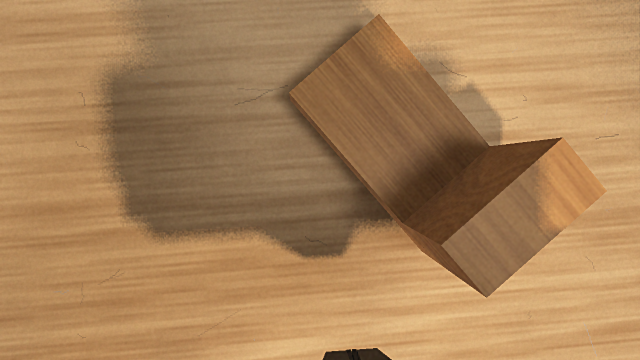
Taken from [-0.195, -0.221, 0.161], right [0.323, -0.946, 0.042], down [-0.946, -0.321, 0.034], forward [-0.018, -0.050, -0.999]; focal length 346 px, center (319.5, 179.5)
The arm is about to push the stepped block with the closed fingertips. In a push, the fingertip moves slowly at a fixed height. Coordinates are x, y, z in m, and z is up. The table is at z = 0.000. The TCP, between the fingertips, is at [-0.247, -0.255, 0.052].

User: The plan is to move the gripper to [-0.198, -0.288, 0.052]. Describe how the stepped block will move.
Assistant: It slides, and turns counterclockwise by about 20° (seen from above).
